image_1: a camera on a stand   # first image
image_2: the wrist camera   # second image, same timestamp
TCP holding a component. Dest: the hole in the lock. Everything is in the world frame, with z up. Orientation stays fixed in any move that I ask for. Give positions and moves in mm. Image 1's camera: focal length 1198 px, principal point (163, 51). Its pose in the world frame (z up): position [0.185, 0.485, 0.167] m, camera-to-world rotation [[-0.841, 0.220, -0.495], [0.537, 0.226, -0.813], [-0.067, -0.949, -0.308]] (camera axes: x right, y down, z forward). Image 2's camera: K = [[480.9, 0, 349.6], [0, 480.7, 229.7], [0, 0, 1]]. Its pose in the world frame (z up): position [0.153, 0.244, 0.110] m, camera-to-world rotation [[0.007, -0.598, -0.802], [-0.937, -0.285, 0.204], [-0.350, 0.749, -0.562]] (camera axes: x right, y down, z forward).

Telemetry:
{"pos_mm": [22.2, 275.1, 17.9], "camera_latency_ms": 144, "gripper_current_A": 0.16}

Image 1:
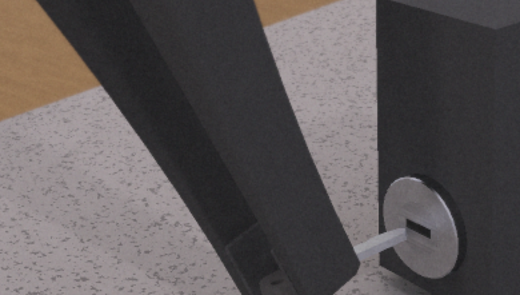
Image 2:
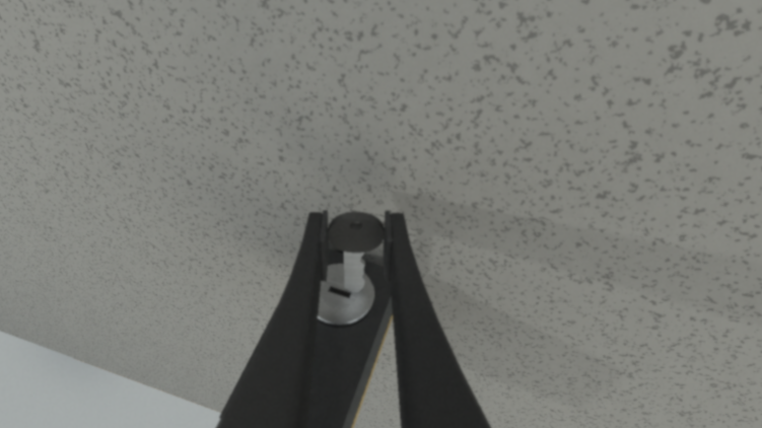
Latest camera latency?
144 ms

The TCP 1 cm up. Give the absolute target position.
[22.2, 275.1, 27.9]
